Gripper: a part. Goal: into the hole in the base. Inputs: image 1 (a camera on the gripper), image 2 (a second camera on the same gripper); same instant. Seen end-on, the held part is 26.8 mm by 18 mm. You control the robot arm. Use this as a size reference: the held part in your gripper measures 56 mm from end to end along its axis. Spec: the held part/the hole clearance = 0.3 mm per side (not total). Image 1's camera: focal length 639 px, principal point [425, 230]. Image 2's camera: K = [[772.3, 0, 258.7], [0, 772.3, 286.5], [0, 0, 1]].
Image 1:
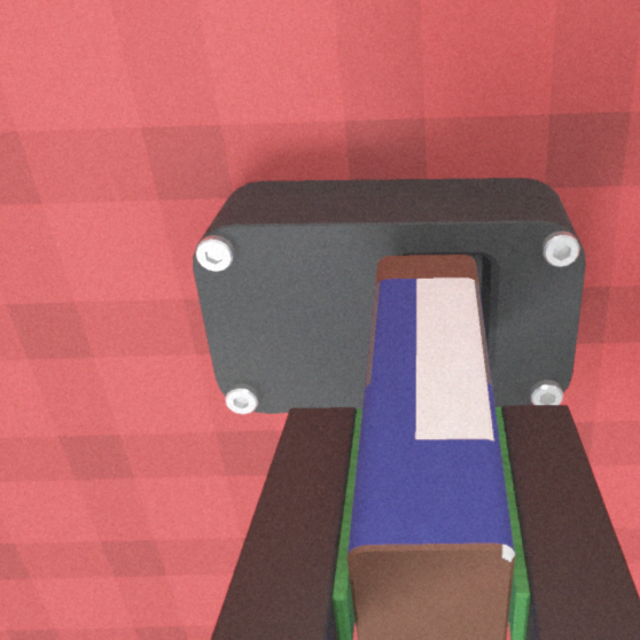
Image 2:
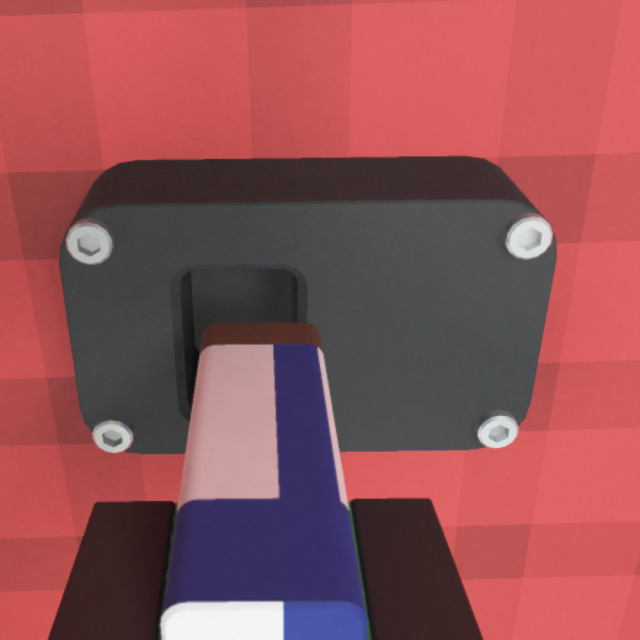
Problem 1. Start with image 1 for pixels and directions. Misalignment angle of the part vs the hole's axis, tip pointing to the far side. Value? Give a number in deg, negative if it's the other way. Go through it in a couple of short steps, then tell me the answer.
If it were straight, the part would be seen about 34° from end-on
It's seen about 39° from end-on
Its tail end leans 39 - 34 = 5° to the far side, so its tip points to the near side
Answer: -5

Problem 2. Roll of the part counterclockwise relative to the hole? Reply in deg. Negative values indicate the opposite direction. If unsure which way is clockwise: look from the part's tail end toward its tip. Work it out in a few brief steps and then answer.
Across its tip, its midline runs from [382, 313] to [472, 312]
Matched to the hole, that would run from [382, 313] to [472, 312]
So it's rolled about 0°
Answer: 0

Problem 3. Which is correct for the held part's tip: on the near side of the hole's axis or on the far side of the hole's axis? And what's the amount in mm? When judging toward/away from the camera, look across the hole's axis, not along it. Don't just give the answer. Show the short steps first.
Image 1: tip at [427, 312], hole at [444, 318]
Image 2: tip at [262, 397], hole at [240, 349]
Let g be the gap along the axis, d the offset away from image 1's camera, and s the offset to the right in image 1
s ≈ -3.3 mm
In image 1 it looks -1.1 mm out along the axis: 0.57 g + 0.82 d + 0.02 s = -1.1
In image 2 it looks 7.6 mm out along the axis: 0.53 g - 0.85 d + 0.06 s = 7.6
Solving: g = 6.0 mm, d = -5.4 mm
Answer: near side, 5.4 mm
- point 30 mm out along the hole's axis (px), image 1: [449, 426]
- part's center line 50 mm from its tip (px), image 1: [431, 568]
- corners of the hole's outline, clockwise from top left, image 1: [396, 259], [492, 258], [488, 371], [400, 372]
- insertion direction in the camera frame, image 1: [0.00, -0.46, 0.89]
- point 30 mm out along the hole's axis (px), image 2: [236, 473]
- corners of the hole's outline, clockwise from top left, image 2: [178, 274], [298, 272], [296, 417], [187, 418]
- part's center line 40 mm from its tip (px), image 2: [263, 587]
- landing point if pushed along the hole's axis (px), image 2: [261, 376]
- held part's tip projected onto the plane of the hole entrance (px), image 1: [427, 295]
